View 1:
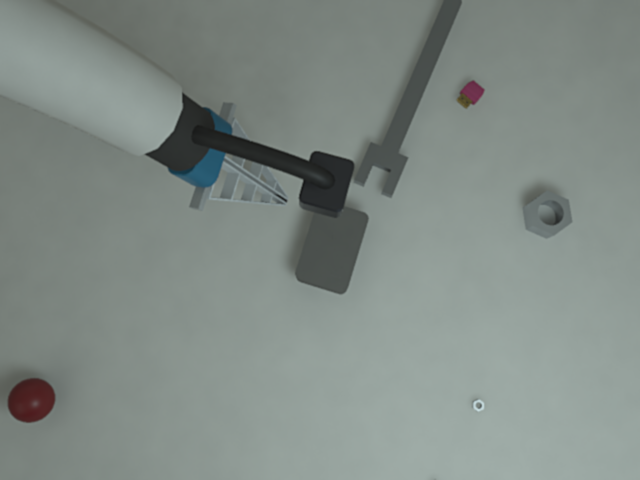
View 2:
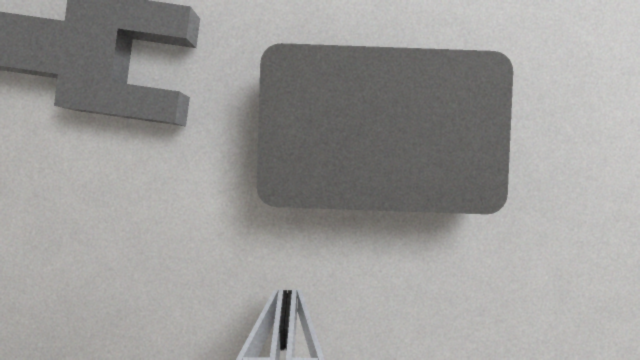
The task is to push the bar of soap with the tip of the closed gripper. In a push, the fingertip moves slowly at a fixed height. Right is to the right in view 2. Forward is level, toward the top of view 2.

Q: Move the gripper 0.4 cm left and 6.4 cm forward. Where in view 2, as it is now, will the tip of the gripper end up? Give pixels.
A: (277, 112)

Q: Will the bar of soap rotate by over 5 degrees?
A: Yes

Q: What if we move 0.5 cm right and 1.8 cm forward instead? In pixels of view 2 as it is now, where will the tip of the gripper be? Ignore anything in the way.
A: (302, 248)
